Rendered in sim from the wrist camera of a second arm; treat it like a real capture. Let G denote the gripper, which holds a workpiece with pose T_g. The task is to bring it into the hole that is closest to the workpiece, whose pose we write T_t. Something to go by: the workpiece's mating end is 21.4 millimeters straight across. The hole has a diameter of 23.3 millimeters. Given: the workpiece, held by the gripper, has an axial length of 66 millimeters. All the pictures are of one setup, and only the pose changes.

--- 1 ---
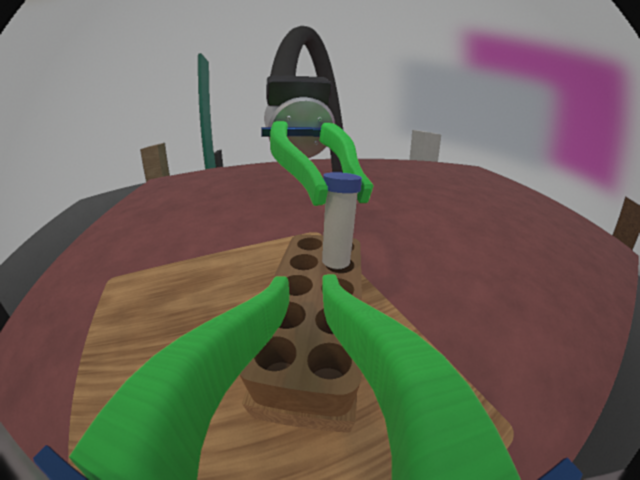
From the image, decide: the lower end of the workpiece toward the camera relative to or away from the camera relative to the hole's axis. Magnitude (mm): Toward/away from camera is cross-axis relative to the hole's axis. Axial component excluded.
Toward, 4 mm
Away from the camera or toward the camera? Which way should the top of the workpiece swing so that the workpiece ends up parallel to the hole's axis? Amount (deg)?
Toward, 4°
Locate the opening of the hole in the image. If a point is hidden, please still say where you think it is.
(340, 264)
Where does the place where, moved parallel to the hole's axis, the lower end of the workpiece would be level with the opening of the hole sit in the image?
(335, 267)

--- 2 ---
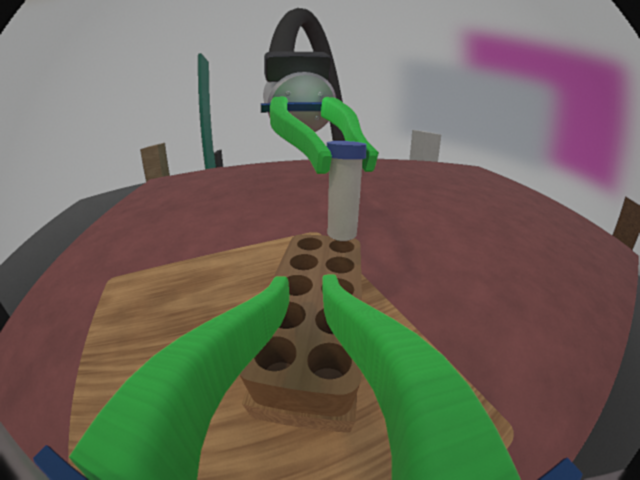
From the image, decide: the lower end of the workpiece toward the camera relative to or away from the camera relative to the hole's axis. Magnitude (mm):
0 mm
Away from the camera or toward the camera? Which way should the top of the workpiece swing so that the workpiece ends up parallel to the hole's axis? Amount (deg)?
0°
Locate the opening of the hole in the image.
(340, 264)
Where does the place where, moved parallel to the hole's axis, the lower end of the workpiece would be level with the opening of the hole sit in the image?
(340, 264)

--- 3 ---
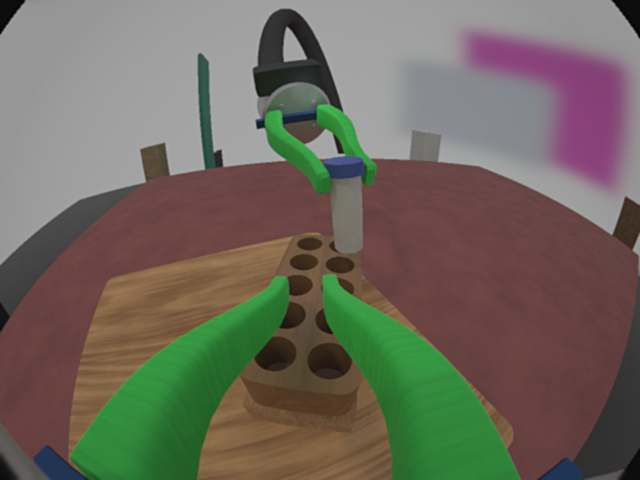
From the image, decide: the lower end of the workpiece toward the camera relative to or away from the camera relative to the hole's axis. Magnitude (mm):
Away, 1 mm
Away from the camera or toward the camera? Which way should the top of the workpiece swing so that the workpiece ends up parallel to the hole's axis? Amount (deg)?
Away, 3°
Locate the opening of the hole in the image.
(340, 264)
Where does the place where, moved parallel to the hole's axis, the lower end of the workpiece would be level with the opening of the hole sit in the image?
(347, 264)

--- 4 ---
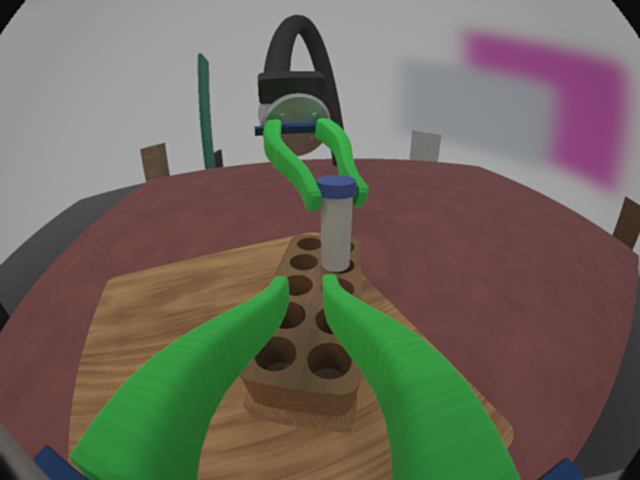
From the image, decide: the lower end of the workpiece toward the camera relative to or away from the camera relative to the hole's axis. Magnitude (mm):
Toward, 5 mm
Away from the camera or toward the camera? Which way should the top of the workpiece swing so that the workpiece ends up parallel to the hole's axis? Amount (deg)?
Away, 1°
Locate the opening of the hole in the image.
(340, 264)
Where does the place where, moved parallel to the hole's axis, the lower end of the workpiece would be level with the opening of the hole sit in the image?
(335, 267)

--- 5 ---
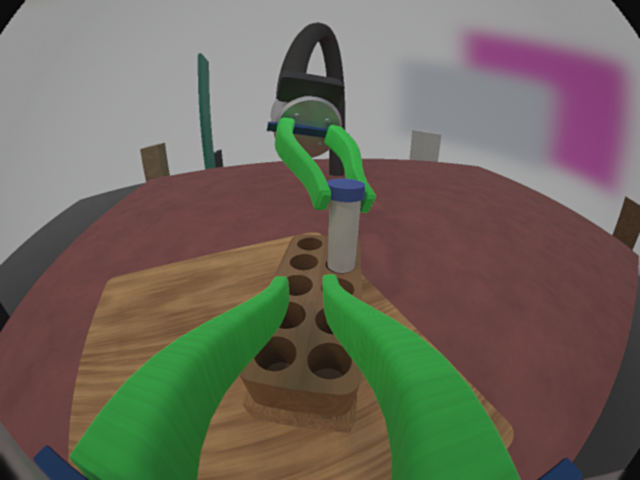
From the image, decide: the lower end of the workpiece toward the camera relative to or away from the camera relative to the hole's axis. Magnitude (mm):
Toward, 2 mm
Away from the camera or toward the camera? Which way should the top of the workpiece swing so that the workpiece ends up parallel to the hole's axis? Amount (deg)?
0°
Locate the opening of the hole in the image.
(340, 264)
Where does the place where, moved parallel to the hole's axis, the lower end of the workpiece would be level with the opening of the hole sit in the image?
(341, 265)
